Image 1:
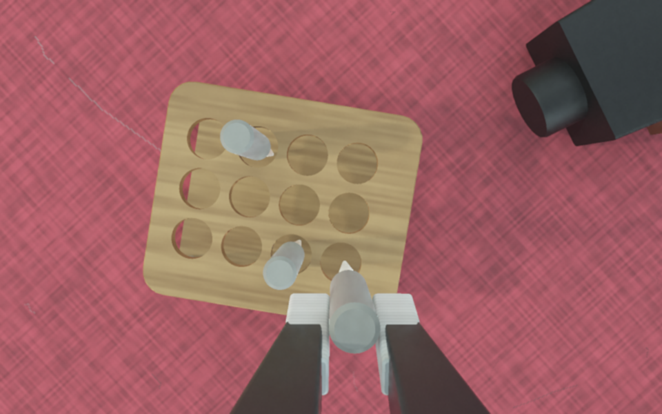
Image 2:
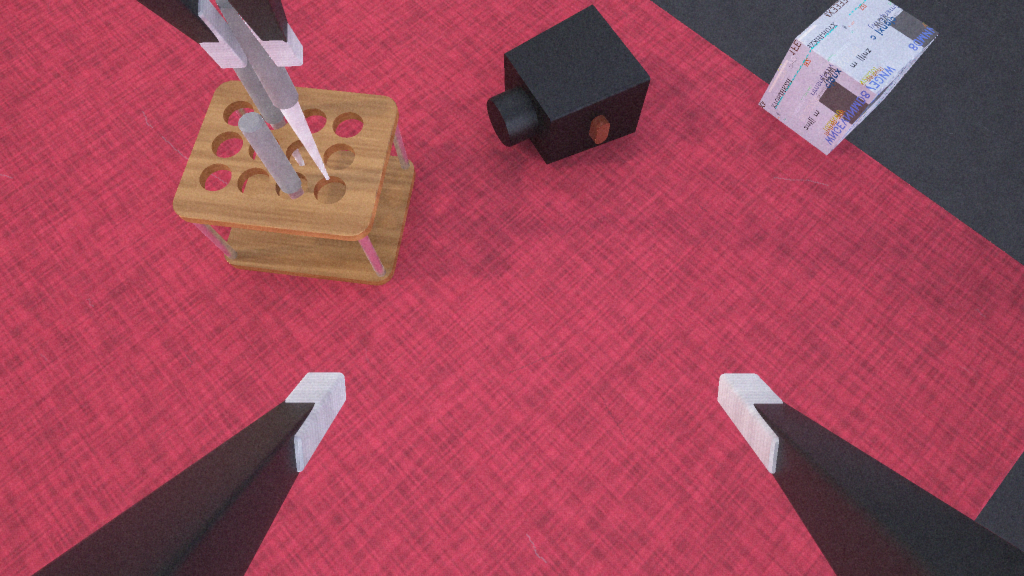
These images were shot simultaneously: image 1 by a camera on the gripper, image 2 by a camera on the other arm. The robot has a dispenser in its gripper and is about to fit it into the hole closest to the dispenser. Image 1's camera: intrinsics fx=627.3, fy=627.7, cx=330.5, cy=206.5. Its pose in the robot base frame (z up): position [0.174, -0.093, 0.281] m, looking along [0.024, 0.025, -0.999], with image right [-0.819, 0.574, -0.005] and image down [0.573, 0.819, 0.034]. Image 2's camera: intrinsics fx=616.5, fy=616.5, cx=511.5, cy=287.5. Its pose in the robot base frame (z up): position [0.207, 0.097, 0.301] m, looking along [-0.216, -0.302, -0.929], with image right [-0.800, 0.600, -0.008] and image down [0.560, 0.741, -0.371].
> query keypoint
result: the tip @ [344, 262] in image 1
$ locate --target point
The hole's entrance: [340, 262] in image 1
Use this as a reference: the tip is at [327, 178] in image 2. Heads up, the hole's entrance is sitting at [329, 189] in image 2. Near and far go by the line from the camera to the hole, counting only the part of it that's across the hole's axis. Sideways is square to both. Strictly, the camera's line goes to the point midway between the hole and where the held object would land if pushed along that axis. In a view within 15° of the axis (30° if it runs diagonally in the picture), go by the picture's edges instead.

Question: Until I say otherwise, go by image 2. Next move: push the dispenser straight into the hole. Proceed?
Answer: Yes. It's lined up and straight, so push it straight in.
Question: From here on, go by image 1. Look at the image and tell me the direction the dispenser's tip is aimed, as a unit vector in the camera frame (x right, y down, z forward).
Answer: [0.00, -0.03, 1.00]
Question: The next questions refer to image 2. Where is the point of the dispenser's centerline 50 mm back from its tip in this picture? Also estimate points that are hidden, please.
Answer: [289, 105]
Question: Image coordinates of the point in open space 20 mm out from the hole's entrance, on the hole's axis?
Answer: [316, 165]
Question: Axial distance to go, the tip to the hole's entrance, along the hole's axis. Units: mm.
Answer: 8 mm
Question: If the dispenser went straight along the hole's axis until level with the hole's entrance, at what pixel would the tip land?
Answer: [332, 188]
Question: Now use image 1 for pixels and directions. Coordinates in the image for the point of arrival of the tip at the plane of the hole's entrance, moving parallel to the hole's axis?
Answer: [344, 260]
